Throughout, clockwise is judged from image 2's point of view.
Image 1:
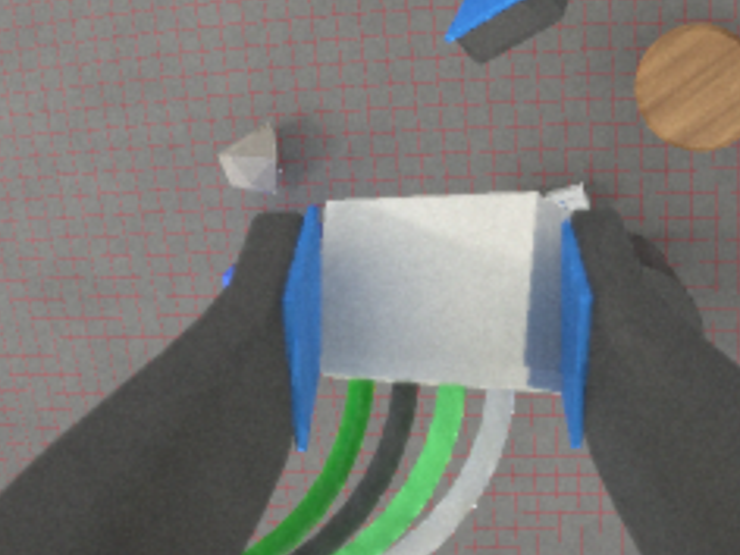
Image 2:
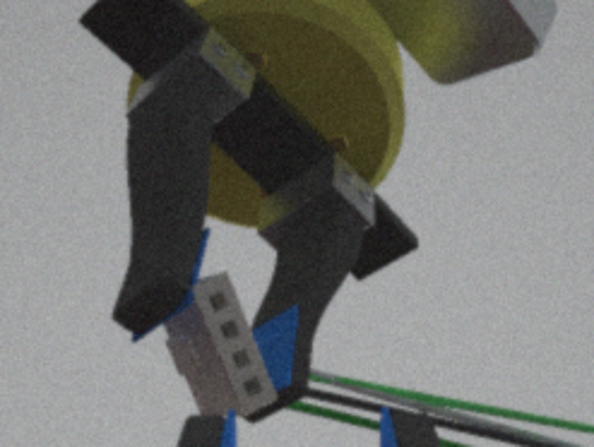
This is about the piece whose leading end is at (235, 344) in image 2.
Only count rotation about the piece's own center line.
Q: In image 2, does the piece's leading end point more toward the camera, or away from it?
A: Toward
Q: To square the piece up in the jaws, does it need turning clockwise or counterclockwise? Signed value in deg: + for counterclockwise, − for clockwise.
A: 32
